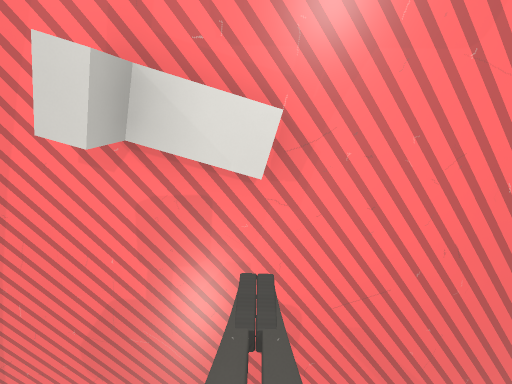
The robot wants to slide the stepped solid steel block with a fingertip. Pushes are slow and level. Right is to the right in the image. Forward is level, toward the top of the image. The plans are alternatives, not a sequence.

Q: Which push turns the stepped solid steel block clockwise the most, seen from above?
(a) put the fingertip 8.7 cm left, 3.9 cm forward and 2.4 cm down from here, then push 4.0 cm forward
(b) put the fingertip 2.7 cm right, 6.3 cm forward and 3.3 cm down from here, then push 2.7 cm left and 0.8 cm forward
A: (a)

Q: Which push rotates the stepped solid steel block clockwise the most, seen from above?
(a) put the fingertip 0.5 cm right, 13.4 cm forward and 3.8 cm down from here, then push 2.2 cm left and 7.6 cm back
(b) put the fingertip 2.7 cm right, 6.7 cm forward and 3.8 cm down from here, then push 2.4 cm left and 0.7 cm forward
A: (a)

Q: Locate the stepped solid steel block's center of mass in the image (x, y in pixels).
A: (161, 113)

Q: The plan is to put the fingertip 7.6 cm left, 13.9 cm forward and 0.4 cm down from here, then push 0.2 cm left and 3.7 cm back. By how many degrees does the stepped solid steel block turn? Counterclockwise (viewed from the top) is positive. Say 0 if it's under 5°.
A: 16

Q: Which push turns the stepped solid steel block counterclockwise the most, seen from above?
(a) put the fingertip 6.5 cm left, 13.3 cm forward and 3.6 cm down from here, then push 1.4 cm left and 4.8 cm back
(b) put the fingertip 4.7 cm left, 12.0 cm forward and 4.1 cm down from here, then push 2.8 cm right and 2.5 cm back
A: (a)

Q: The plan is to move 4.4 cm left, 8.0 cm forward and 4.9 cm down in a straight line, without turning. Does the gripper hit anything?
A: Yes.

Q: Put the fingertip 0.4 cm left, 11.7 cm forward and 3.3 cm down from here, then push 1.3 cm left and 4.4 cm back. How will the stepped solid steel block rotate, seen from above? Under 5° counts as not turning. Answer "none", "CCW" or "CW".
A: CW

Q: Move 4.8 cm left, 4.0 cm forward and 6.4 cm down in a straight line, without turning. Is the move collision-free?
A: No

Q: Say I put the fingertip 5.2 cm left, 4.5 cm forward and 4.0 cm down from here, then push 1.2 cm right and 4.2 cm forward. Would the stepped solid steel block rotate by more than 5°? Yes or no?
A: Yes

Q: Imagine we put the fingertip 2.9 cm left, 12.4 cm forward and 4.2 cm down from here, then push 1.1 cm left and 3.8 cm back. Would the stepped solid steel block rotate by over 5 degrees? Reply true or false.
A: true
